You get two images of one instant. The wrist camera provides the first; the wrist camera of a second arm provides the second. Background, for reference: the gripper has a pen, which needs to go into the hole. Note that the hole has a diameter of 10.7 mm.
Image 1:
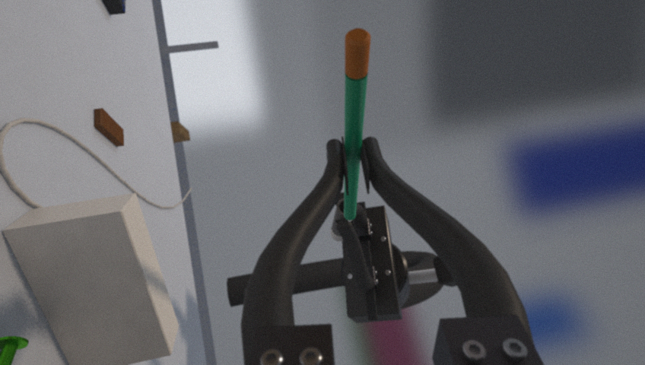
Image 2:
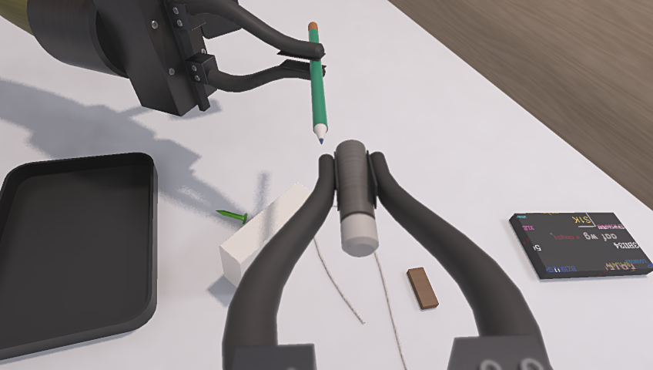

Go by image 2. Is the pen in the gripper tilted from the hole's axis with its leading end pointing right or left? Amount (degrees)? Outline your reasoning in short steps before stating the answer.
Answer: Leading end at [321, 143]
50 mm back along its center line: [317, 90]
If it were straight, that would be at [319, 80]
The difference has a component of 3.0 px left
At about 1.77 px/mm, that's 3.0 / 1.77 = 1.7 mm
Its tail end leans asin(1.7 / 50) = 2° that way, so its leading end points right
Answer: 2 degrees right
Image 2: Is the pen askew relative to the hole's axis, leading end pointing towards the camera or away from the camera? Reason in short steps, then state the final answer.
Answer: Leading end at [321, 143]
50 mm back along its center line: [317, 90]
If it were straight, that would be at [319, 80]
The difference has a component of 9.1 px away from the camera
At about 1.51 px/mm, that's 9.1 / 1.51 = 6.0 mm
Its tail end leans asin(6.0 / 50) = 7° that way, so its leading end points towards the camera
Answer: Towards
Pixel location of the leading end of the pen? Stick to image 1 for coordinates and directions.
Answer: [349, 221]
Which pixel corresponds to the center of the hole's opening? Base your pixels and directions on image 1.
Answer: [346, 206]
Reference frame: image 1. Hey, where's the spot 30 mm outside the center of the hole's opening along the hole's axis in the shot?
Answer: [352, 185]
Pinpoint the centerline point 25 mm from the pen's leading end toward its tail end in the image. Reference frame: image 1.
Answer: [350, 206]
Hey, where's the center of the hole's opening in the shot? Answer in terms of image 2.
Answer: [350, 150]
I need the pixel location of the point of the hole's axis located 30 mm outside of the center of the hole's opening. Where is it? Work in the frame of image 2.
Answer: [346, 108]
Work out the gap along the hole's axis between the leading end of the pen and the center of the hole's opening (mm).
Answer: 4.7
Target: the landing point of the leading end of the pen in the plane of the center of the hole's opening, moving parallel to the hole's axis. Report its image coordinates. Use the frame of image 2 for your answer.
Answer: [321, 150]
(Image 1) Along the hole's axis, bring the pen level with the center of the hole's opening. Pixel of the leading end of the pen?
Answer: [348, 224]
